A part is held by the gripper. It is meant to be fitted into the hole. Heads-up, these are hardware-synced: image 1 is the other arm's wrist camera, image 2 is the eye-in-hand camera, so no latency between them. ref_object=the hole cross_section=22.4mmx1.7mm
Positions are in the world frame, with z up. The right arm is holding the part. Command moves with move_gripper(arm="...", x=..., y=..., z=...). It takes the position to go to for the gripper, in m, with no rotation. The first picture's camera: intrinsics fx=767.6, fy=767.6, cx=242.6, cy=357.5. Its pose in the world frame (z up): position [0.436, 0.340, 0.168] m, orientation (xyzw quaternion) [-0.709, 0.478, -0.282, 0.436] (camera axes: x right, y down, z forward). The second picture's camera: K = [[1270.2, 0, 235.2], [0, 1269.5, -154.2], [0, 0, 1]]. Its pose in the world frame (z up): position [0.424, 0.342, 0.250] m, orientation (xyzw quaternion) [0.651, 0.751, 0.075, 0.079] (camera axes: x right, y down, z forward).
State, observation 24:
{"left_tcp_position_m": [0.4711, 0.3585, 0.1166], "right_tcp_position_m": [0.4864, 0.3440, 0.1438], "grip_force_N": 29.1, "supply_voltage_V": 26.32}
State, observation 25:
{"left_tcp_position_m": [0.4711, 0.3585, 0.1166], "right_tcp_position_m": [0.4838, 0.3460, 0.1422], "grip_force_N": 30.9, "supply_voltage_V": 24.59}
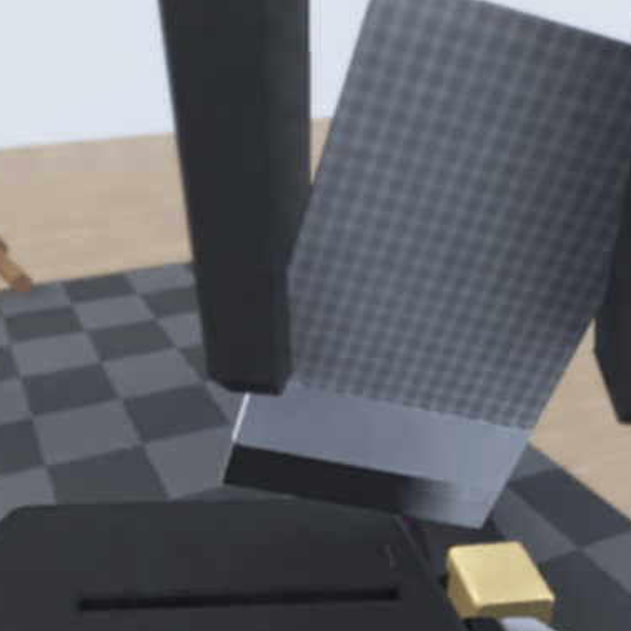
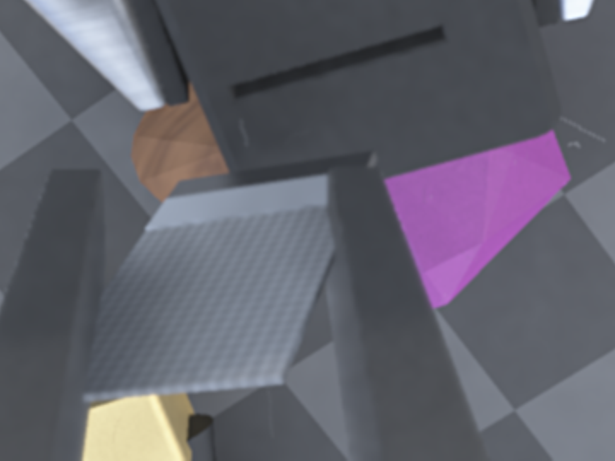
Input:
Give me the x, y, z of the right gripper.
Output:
[0.4838, 0.3460, 0.1422]

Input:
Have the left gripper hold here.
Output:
move_gripper(arm="left", x=0.4711, y=0.3585, z=0.1166)

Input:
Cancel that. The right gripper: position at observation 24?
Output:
[0.4864, 0.3440, 0.1438]
